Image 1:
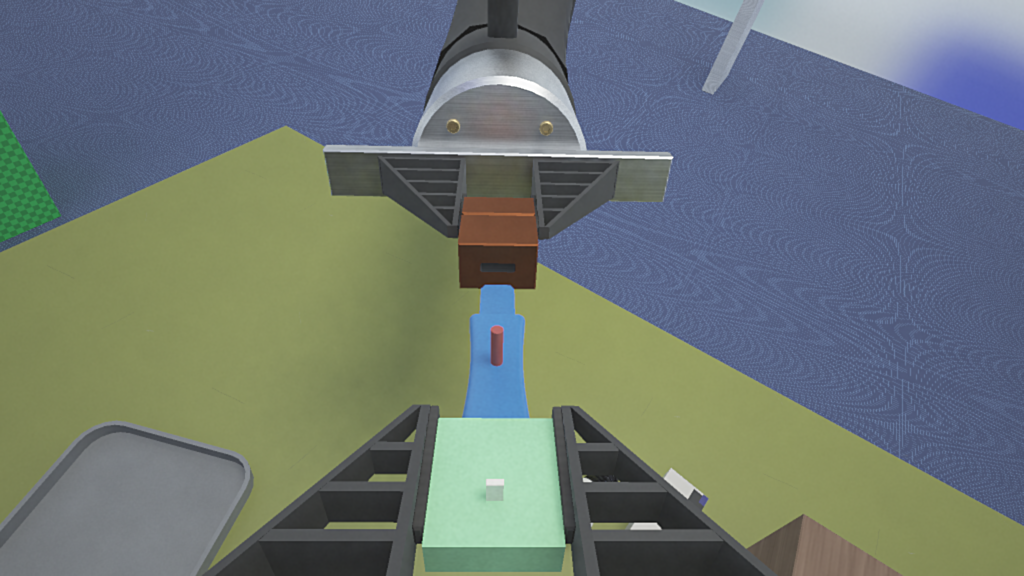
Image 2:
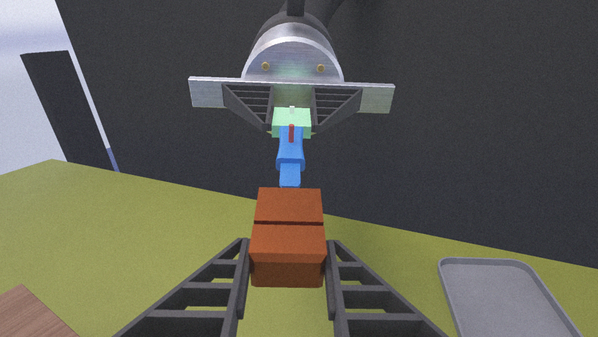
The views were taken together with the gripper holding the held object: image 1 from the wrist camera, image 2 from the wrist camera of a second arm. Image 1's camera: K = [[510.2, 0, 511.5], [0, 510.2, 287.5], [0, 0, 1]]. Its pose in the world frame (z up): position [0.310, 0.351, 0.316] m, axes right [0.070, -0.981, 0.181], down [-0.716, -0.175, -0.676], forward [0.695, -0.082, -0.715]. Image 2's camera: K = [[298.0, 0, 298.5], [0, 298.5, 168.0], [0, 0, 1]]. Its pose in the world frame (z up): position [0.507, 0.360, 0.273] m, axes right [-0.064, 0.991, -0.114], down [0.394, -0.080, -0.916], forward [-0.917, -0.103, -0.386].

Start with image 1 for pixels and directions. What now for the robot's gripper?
It's lined up and straight, so push it straight in.
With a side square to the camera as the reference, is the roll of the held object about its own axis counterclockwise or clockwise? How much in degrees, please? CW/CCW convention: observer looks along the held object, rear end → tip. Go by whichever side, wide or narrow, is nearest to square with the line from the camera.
0.0°
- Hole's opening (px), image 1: [497, 267]
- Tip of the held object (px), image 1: [497, 287]
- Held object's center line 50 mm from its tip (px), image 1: [495, 445]
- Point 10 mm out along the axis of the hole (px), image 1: [497, 288]
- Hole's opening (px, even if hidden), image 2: [289, 203]
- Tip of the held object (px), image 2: [289, 187]
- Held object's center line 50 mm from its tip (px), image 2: [291, 129]
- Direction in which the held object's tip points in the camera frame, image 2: [0.01, 0.57, -0.82]
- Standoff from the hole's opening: 9.4 mm
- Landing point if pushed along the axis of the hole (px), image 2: [289, 203]
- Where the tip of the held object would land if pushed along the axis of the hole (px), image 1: [497, 267]
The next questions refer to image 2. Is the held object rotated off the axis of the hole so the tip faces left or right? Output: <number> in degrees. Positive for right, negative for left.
0.0
